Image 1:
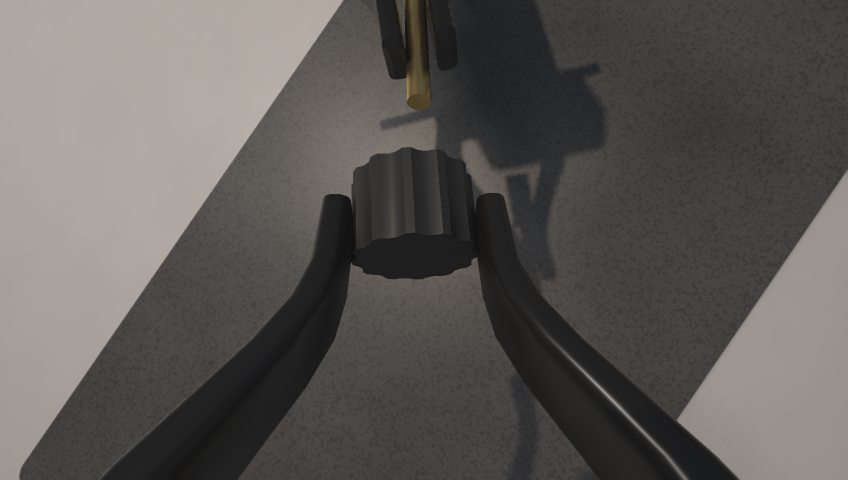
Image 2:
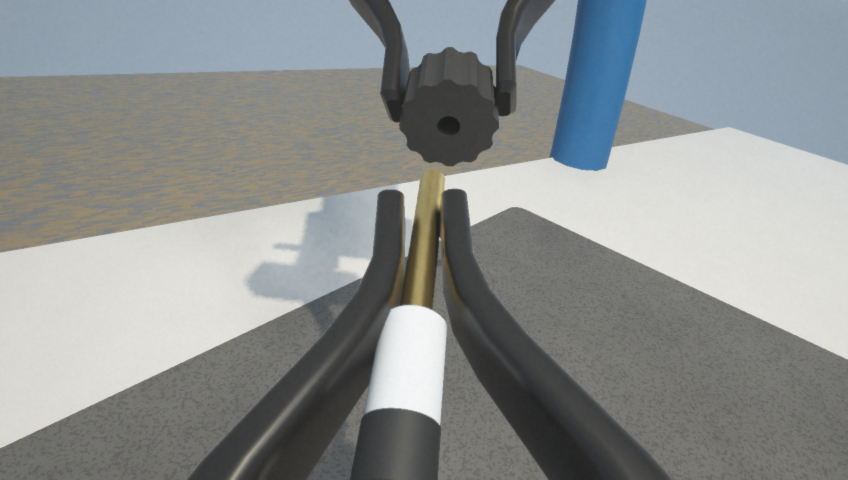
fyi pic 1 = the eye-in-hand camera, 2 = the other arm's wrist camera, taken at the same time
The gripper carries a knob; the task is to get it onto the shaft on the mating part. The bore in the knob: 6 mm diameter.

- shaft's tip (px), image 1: [419, 101]
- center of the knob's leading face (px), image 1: [411, 181]
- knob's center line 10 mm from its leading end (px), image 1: [413, 223]
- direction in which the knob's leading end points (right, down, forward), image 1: [-0.06, -0.92, 0.40]
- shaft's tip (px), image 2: [432, 179]
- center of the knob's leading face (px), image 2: [448, 126]
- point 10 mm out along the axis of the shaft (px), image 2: [436, 153]
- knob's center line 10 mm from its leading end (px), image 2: [449, 106]
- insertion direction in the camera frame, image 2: [-0.09, 0.72, -0.69]
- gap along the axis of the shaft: 22 mm
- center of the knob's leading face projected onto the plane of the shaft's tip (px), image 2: [443, 179]
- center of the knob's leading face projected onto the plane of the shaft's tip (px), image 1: [409, 102]
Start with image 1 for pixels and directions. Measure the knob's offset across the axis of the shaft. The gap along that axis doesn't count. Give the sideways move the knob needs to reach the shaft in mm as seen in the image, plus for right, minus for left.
+2 mm
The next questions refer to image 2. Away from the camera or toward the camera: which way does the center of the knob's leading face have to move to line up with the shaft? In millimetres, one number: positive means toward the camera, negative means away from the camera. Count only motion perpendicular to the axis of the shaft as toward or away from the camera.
0
